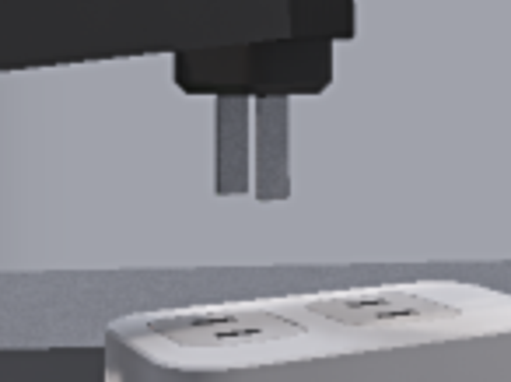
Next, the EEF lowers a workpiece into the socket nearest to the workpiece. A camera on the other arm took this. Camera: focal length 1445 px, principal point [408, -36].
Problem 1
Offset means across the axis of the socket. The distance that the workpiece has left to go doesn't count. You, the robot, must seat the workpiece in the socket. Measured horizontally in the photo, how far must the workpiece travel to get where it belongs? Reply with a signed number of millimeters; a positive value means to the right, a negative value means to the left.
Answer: -5.2 mm

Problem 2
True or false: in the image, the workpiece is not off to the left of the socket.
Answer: True
